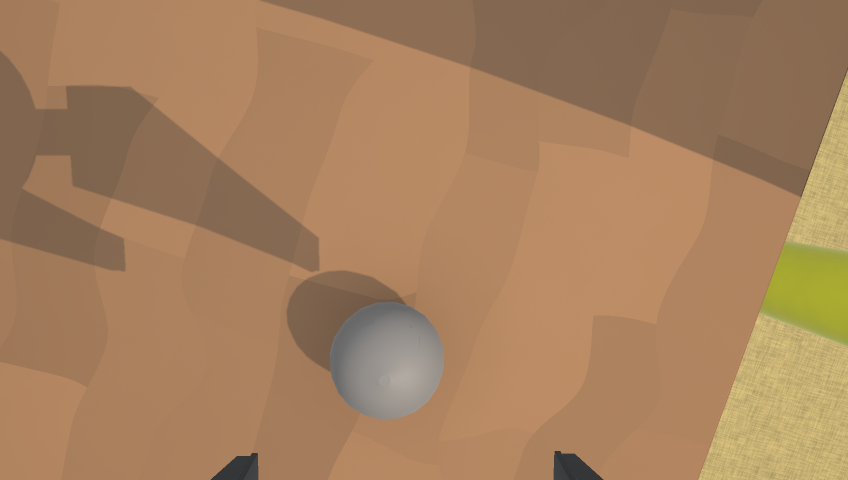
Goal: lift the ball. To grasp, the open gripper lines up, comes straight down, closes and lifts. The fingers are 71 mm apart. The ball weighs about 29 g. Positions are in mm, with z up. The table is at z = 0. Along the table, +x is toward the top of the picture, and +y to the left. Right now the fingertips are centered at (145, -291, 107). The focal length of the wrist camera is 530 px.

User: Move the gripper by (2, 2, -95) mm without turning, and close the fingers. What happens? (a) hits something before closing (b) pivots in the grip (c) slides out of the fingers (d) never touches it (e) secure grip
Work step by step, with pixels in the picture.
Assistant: Open fingertips: (317, 345) and (486, 345)
Their height above the table: 12 mm
Way in: clear.
The fingers overlap it by 34 mm from their tips.
Width at the pads: 45 mm
Once gripped, the pads press on it head-on.
Weight: about 29 g
Center of mass: (387, 359), 2 mm horizontally from the middle of where it's gripped
The pads can hold that.
Answer: e

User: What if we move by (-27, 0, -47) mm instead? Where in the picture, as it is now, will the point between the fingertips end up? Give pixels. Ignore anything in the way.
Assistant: (407, 475)

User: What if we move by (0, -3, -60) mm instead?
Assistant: (416, 382)

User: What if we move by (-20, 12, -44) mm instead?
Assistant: (370, 458)

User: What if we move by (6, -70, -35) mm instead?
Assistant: (632, 391)
